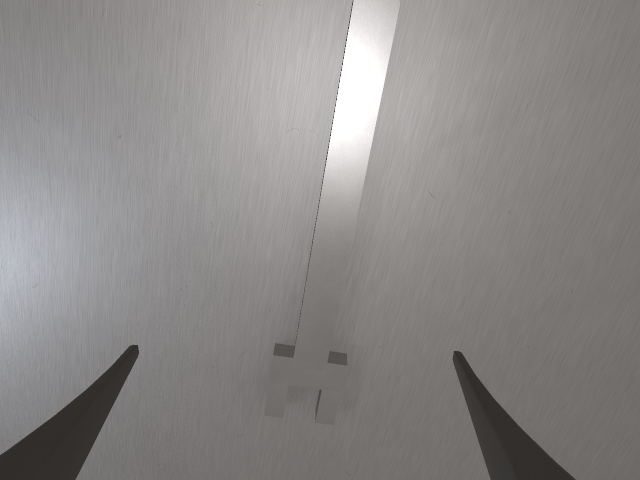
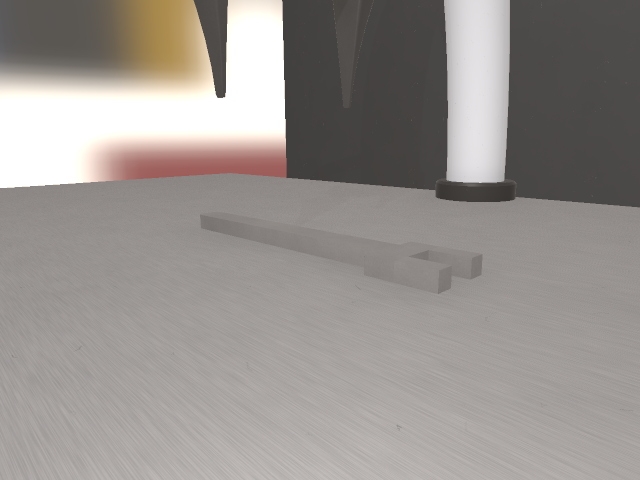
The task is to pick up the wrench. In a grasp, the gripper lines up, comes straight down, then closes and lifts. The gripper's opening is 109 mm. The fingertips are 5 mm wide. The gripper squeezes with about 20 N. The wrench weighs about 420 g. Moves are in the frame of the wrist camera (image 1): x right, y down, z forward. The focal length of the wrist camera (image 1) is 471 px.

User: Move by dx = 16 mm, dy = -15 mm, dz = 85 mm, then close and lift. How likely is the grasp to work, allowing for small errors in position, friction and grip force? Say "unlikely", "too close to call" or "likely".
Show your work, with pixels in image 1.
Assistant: Open fingertips: (230, 284) and (437, 287)
Their height above the table: 5 mm
Way in: clear.
The fingers overlap it by 6 mm from their tips.
Width at the pads: 19 mm
Once gripped, the pads press on it about 5° from head-on.
Weight: about 420 g
Center of mass: (328, 259), 15 mm horizontally from the middle of where it's gripped
The pads can hold that.
Answer: likely

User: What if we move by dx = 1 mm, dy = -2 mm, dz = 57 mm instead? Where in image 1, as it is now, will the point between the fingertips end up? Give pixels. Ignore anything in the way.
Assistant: (303, 319)

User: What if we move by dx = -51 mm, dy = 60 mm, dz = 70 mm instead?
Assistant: (199, 439)

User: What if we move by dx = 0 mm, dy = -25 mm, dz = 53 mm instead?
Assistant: (301, 270)

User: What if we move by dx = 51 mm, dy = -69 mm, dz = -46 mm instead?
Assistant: (488, 120)

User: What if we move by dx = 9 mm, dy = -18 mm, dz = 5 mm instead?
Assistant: (320, 299)

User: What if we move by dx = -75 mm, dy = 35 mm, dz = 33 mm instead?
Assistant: (118, 417)

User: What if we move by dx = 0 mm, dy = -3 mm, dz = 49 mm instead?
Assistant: (300, 319)

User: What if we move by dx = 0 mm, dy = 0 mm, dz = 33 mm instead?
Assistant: (299, 333)
